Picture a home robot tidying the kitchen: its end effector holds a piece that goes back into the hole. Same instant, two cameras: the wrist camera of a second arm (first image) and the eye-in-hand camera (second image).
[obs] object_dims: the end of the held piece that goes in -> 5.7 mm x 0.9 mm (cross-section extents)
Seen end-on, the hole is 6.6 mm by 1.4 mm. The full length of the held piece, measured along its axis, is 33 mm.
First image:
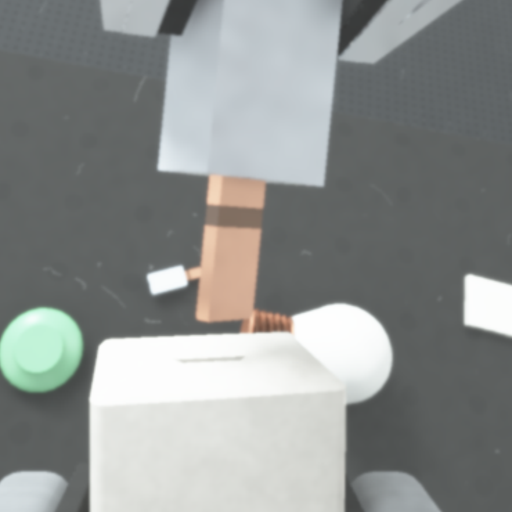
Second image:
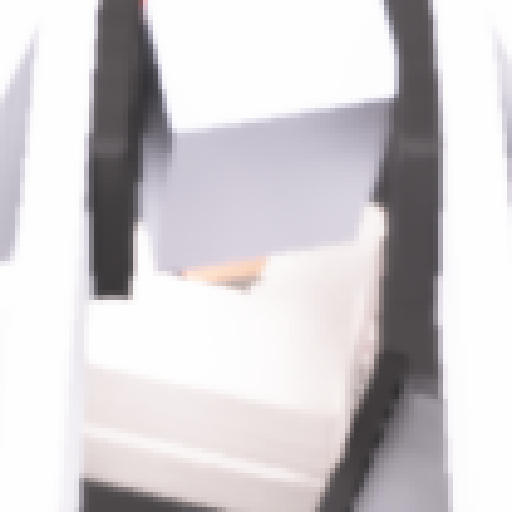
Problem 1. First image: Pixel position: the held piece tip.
x=227, y=318
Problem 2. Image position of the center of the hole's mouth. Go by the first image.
x=210, y=359
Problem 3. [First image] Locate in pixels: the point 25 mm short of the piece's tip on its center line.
x=256, y=20
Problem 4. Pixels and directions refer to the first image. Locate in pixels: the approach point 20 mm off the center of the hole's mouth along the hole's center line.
x=211, y=124
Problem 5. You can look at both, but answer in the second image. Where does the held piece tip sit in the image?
x=227, y=270
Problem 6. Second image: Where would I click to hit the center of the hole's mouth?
x=211, y=274
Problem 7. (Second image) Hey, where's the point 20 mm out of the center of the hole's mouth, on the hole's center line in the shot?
x=202, y=144
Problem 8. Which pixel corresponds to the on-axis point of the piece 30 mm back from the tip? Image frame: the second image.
x=268, y=70
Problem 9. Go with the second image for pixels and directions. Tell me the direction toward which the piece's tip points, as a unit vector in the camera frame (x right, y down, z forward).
[-0.08, 0.53, 0.84]
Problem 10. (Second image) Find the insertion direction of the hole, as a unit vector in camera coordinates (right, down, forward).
[0.01, 0.55, 0.84]
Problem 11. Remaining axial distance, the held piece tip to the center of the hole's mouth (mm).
4 mm
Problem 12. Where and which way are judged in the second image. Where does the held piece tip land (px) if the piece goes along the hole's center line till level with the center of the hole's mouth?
x=228, y=292
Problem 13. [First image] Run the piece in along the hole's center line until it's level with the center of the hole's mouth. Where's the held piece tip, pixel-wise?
x=227, y=362
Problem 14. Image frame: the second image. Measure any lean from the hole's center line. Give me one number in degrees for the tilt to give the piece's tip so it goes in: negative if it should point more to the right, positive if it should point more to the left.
-5°
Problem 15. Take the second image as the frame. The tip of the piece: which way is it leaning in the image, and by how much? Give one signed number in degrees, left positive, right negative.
5°
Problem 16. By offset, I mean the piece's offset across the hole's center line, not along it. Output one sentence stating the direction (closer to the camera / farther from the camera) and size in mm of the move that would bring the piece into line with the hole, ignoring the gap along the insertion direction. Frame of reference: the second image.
Move it 1 mm farther from the camera.
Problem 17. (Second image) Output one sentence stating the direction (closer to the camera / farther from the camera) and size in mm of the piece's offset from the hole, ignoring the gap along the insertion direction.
The piece is 1 mm closer to the camera.
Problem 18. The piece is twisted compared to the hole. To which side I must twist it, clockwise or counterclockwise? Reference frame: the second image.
Clockwise
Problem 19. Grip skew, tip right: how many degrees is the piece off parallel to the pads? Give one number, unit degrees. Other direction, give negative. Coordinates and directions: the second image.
-5
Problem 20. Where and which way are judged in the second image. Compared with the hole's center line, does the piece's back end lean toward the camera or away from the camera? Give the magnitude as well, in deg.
toward, 1°
